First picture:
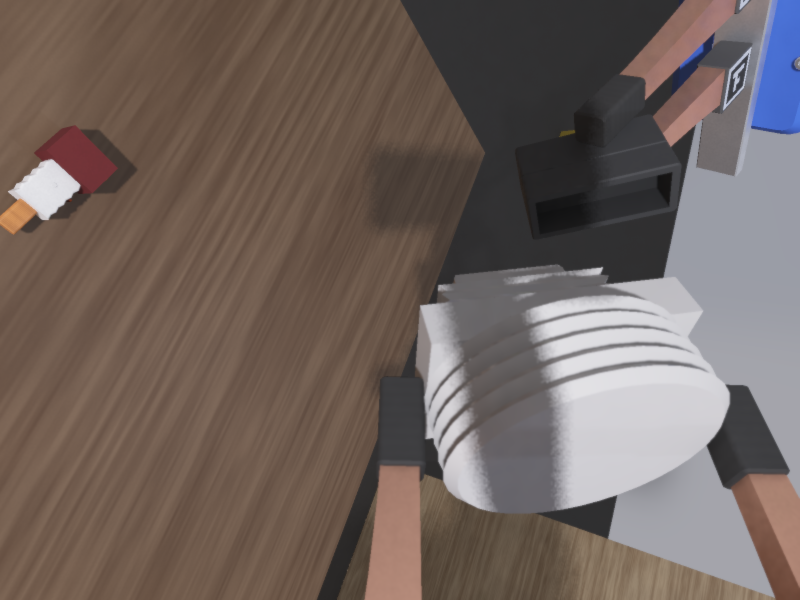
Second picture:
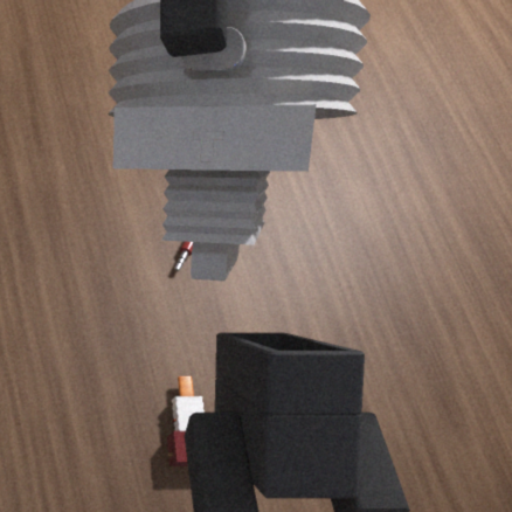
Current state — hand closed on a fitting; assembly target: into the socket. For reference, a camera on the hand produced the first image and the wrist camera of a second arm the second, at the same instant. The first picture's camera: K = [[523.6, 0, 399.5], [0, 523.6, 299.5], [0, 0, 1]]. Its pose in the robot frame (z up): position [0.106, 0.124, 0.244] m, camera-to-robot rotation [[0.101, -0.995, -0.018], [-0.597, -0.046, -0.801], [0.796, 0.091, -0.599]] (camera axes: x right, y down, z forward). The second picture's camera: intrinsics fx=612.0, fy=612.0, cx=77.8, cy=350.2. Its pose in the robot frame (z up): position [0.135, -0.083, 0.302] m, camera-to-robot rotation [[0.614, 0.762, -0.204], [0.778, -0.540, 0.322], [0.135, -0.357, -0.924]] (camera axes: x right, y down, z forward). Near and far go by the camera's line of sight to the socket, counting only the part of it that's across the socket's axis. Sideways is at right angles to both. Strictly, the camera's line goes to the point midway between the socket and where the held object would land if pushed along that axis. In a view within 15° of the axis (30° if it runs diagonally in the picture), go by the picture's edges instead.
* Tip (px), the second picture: x=216, y=268
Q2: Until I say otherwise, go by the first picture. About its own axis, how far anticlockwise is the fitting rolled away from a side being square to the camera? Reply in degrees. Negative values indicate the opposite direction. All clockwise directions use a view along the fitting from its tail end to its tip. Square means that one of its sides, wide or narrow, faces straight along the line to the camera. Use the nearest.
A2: -28
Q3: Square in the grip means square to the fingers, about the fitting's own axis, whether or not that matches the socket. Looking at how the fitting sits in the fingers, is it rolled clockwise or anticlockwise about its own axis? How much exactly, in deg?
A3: 0°
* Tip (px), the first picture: x=504, y=279
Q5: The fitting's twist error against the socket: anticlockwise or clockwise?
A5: The twist error is clockwise.
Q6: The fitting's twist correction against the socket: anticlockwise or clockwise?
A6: The twist correction is anticlockwise.
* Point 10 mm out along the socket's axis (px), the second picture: x=281, y=287
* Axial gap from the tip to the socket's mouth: 14 mm
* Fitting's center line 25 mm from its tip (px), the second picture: x=224, y=154
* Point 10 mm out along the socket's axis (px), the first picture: x=612, y=230
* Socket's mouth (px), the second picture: x=279, y=340
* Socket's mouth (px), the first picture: x=602, y=205
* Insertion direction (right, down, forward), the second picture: [0.00, 0.99, 0.11]
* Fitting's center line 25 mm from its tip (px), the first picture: x=539, y=351
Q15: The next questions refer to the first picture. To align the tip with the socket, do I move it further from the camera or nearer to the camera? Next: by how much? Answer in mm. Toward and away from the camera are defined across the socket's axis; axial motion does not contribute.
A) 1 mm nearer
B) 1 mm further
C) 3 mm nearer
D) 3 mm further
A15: C
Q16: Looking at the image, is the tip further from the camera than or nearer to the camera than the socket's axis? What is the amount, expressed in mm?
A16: 3 mm further
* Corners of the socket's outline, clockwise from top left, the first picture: x=535, y=203, x=672, y=171, x=669, y=207, x=539, y=234
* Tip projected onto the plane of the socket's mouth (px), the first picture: x=498, y=243
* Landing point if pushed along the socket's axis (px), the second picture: x=214, y=329
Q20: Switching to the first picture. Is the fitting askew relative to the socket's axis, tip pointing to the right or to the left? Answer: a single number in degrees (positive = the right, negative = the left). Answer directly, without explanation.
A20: -12
